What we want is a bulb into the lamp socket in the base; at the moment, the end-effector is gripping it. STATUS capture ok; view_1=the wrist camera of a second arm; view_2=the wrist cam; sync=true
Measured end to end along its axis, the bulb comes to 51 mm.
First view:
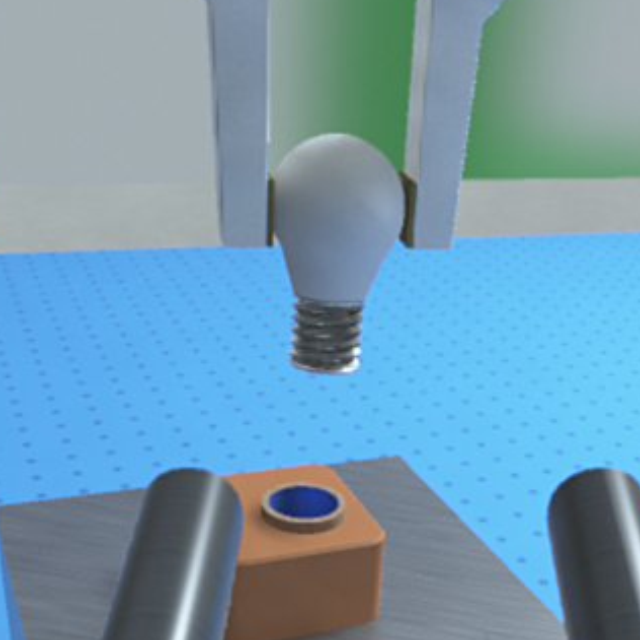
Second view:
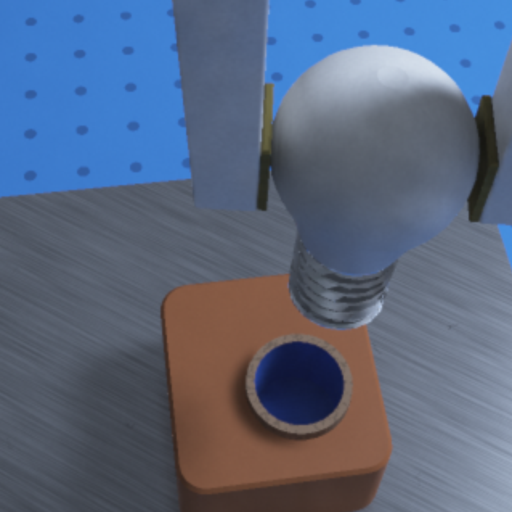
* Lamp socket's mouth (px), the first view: [303, 501]
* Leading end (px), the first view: [323, 365]
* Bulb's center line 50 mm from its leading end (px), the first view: [342, 138]
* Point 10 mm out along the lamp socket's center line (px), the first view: [305, 465]
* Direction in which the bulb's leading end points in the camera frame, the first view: [-0.11, 0.90, 0.42]
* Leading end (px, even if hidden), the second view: [335, 289]
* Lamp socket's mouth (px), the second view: [299, 382]
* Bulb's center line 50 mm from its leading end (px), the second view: [392, 80]
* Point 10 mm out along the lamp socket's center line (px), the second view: [302, 360]
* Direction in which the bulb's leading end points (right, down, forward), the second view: [-0.10, 0.64, 0.76]
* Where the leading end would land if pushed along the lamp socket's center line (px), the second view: [319, 376]
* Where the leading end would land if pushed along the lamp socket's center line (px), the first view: [318, 498]
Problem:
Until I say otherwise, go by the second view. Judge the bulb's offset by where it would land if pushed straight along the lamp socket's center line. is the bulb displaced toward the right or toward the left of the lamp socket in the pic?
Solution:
toward the right
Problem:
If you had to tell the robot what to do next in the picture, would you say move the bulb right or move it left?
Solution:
I'd say move it left.
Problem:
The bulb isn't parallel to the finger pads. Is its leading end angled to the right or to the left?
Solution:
Left
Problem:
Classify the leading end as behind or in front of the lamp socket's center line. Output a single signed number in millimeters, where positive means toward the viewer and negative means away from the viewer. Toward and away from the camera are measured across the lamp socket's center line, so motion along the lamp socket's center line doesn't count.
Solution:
-2
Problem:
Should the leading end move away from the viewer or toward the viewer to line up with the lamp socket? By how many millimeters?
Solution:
Toward, 2 mm
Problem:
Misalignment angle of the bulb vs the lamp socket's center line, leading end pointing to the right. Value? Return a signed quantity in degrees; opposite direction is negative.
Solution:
-3
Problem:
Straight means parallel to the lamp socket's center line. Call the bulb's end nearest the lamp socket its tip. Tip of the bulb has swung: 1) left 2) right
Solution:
1
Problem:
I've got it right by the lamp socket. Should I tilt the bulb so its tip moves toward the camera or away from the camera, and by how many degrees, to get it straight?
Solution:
Tip away from the camera, 5°
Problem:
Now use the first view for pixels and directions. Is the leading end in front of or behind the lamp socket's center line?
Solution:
Behind
